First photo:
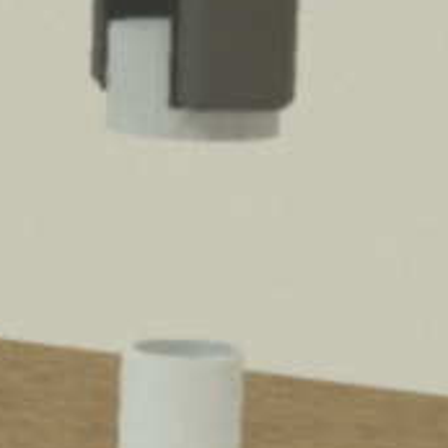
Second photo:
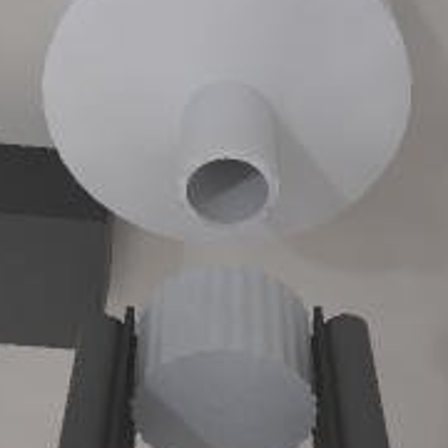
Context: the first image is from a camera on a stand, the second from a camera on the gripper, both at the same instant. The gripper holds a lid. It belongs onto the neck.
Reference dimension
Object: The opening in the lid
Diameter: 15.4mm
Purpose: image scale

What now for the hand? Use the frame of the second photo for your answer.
It's lined up and straight, so push it straight on.
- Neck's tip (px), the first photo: (182, 348)
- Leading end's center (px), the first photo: (192, 131)
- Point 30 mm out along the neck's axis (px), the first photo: (191, 93)
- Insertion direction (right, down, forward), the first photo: [-0.03, 0.99, 0.17]
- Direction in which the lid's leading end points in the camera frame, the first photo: [-0.04, 0.99, 0.16]
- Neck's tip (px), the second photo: (227, 191)
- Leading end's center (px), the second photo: (224, 327)
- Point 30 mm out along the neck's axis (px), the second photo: (228, 355)
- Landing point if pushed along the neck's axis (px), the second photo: (224, 192)
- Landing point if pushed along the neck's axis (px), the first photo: (184, 349)
